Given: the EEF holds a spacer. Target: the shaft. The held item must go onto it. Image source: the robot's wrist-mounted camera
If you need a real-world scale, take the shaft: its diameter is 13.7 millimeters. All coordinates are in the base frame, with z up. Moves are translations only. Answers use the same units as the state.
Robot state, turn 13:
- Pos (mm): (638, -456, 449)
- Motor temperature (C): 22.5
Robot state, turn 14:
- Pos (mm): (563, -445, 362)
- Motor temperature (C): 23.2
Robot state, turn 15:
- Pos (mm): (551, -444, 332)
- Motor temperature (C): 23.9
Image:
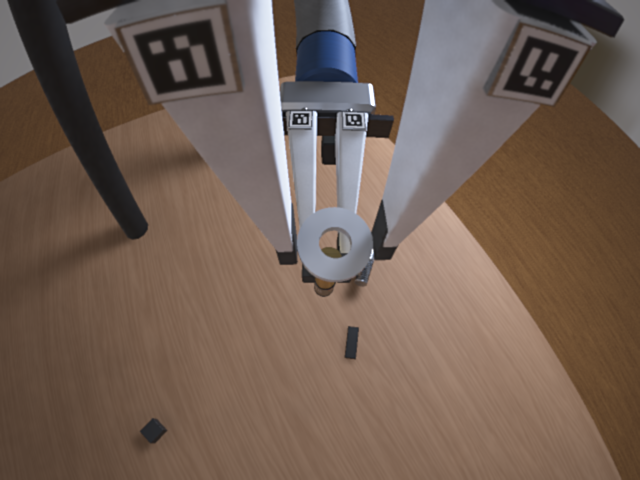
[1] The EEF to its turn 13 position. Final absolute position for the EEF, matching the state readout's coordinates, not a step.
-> (638, -456, 449)

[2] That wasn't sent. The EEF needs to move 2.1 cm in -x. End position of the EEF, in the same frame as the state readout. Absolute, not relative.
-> (530, -444, 332)
